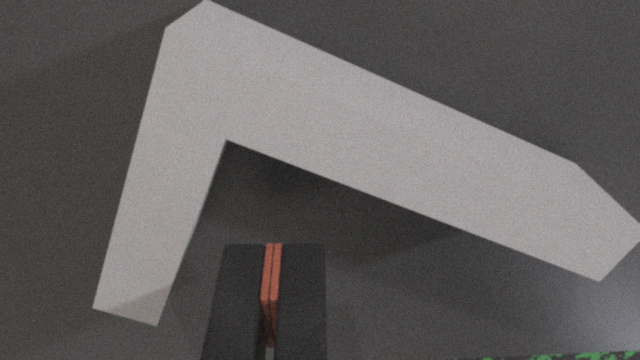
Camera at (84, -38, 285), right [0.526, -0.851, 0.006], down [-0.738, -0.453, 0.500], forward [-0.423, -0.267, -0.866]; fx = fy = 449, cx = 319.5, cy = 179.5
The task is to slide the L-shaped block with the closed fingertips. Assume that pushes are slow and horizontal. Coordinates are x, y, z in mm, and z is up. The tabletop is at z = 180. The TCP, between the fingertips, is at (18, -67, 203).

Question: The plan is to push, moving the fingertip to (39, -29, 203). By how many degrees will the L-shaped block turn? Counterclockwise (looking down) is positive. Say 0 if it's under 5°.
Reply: -26

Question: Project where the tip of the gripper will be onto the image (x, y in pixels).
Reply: (159, 122)

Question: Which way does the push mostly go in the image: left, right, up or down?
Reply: up

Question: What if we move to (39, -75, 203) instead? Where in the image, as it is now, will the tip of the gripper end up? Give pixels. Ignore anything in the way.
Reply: (356, 219)

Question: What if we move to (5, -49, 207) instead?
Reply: (181, 284)

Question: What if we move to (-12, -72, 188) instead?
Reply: (245, 306)
